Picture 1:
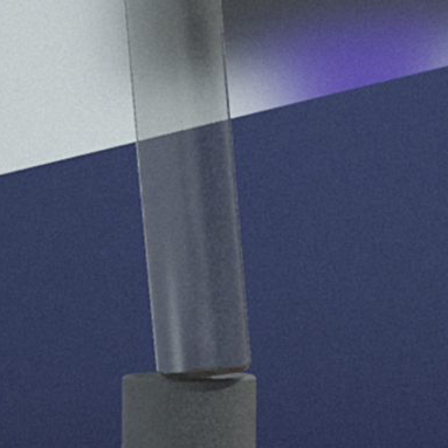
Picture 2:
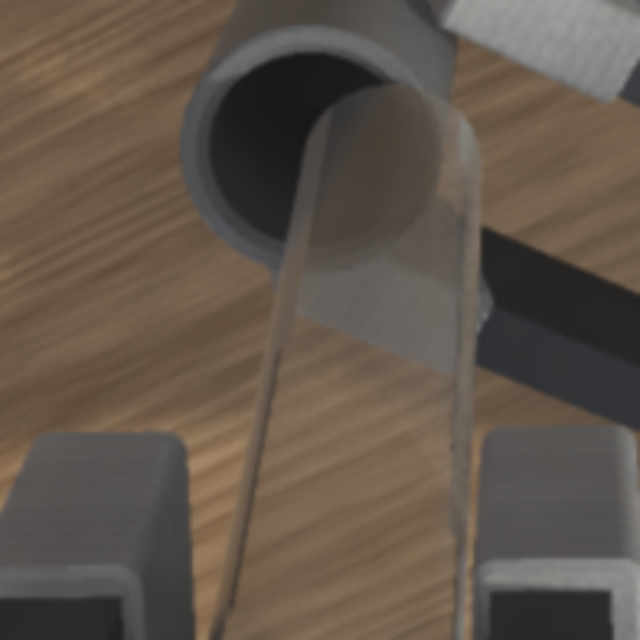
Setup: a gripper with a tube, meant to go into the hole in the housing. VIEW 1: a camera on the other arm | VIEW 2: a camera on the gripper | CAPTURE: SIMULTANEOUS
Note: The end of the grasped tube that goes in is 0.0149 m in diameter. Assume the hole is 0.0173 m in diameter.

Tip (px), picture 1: (204, 372)
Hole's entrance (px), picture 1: (189, 375)
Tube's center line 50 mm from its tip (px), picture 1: (176, 53)
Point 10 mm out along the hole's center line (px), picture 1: (189, 315)
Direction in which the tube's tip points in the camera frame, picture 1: [0.08, 0.99, 0.08]
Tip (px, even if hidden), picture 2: (394, 162)
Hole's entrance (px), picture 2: (310, 153)
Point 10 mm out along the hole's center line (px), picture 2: (299, 188)
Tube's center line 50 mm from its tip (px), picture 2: (359, 456)
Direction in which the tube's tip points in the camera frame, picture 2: [-0.05, -0.36, 0.93]
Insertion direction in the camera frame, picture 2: [-0.05, -0.26, 0.96]
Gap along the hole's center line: 1 mm
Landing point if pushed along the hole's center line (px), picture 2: (394, 159)
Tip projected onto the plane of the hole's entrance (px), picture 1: (204, 377)
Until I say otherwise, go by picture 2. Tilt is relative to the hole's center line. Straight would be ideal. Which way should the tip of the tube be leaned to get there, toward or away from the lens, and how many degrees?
Away from the lens, 6°
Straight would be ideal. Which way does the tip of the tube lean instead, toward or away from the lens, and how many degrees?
Toward the lens, 6°
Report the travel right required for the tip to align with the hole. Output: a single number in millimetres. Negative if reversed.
-7
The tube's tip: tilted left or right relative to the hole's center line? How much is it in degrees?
Left, 2°
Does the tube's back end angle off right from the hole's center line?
Yes
